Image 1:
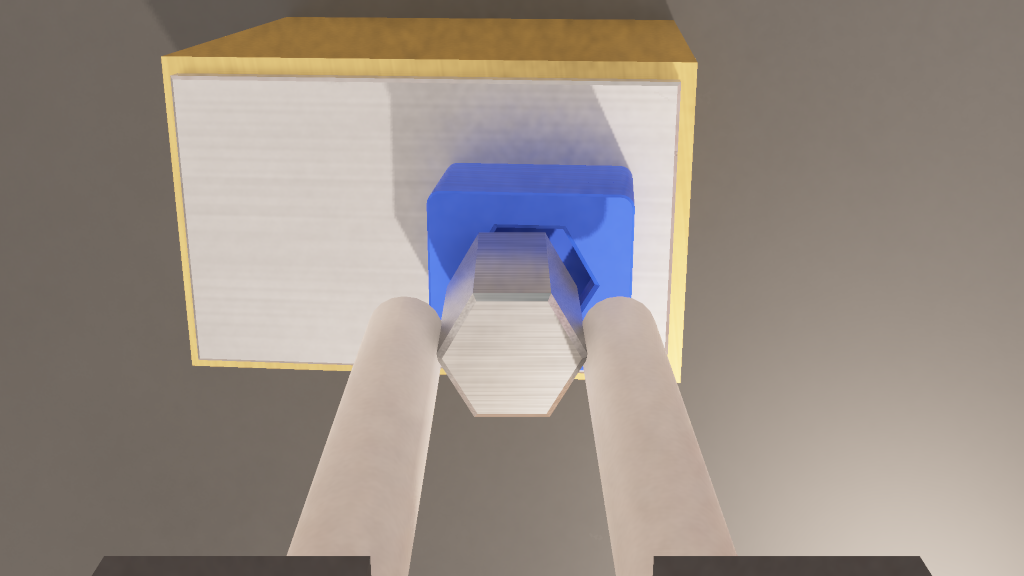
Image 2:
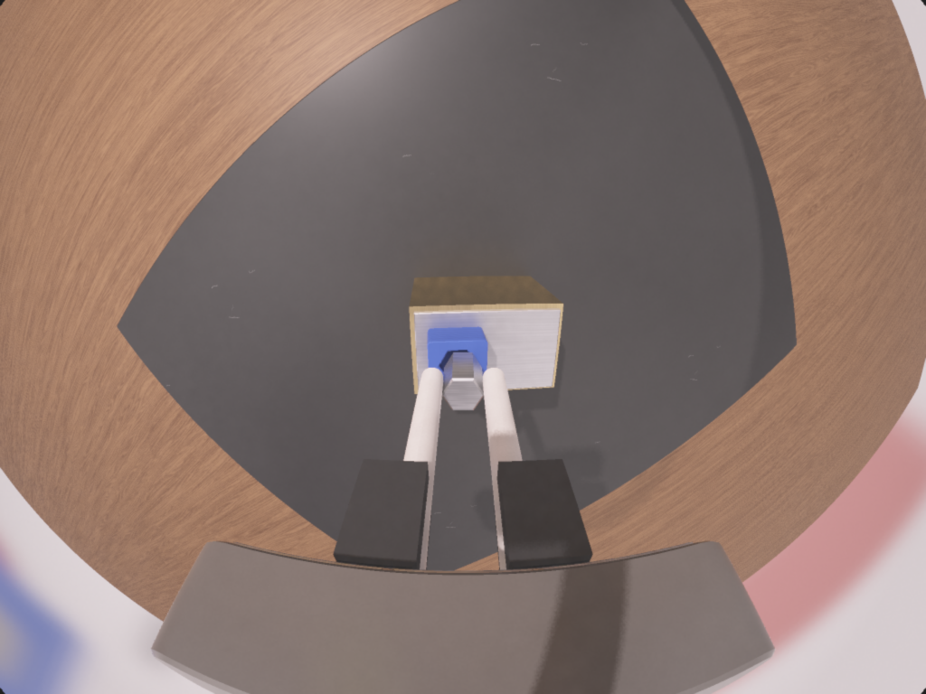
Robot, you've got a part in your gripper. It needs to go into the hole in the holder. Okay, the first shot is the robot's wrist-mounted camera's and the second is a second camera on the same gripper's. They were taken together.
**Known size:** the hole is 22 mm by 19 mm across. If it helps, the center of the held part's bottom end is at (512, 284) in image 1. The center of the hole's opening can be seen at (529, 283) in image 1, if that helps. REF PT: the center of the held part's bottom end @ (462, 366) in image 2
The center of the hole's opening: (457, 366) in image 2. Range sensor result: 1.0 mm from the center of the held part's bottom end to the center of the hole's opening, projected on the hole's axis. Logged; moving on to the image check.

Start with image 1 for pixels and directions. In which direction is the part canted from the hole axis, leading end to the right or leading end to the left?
Left
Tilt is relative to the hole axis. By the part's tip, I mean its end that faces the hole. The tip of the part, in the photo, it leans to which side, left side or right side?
left
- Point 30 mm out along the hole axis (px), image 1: (513, 350)
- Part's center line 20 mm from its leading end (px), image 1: (512, 327)
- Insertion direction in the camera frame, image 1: [0.09, -0.32, 0.94]
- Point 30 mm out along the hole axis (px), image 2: (462, 392)
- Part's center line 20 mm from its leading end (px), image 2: (462, 383)
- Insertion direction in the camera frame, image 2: [-0.09, -0.40, 0.91]
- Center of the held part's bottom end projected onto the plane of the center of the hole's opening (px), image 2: (462, 365)
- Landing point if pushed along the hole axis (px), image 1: (512, 282)
